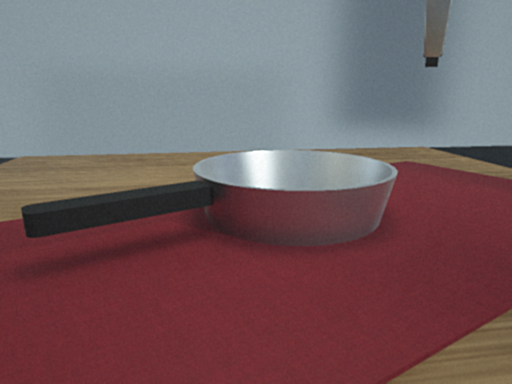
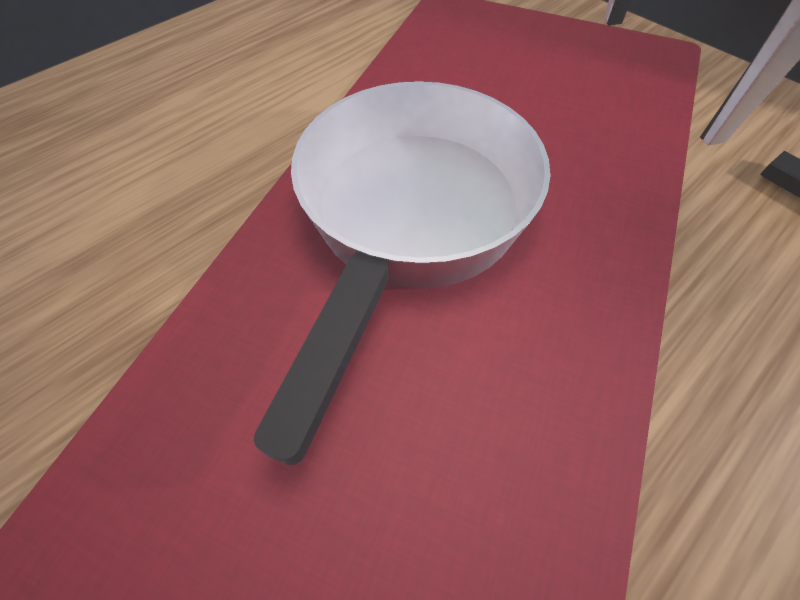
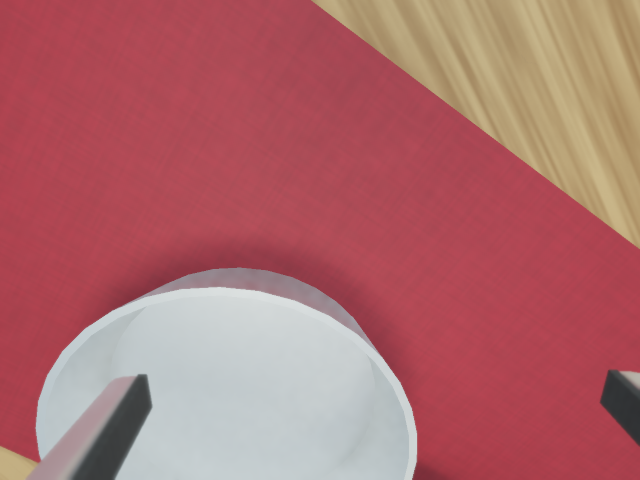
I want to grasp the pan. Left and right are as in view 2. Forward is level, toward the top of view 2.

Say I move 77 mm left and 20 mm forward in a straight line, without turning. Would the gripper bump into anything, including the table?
No
